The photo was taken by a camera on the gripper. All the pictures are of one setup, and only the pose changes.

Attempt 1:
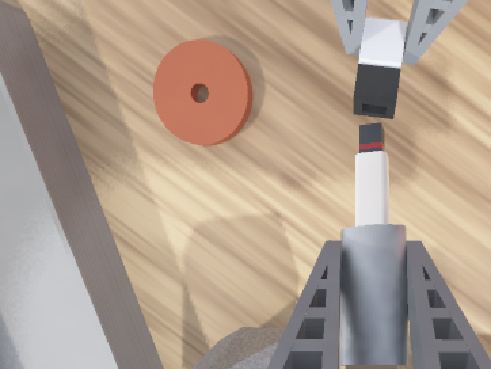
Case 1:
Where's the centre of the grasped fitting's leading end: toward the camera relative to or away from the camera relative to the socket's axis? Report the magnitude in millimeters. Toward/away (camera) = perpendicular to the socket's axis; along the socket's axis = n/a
away, 0.2 mm
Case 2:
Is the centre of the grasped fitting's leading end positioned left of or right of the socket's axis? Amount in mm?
right, 0.1 mm

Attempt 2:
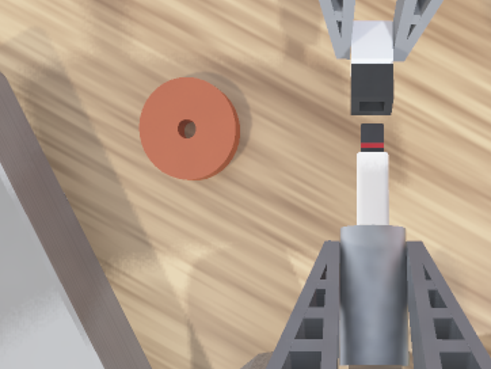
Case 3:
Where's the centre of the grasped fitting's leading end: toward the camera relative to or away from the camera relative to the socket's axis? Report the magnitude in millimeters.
0.0 mm
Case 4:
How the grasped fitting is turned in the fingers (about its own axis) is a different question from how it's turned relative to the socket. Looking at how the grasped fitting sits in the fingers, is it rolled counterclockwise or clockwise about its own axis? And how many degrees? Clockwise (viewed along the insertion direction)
0°
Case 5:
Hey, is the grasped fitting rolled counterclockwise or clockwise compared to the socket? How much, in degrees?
0°
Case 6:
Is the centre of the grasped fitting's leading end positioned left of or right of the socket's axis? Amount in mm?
0.0 mm

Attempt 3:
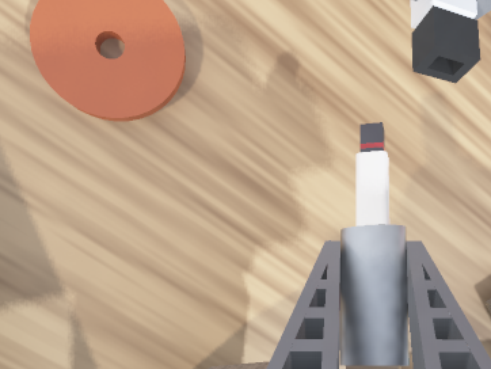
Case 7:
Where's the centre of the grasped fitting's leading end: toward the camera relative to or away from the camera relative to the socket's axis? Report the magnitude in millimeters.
away, 22.2 mm
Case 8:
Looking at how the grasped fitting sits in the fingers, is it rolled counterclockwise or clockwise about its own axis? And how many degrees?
counterclockwise, 11°
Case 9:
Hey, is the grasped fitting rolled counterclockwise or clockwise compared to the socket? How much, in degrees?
counterclockwise, 33°
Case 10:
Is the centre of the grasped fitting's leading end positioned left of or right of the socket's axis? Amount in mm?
left, 17.2 mm

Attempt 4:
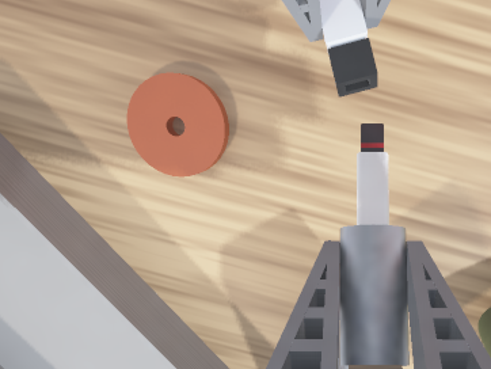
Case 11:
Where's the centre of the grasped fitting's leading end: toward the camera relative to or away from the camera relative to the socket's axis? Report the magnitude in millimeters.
toward, 1.1 mm
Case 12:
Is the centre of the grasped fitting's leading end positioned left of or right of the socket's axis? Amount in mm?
right, 1.0 mm
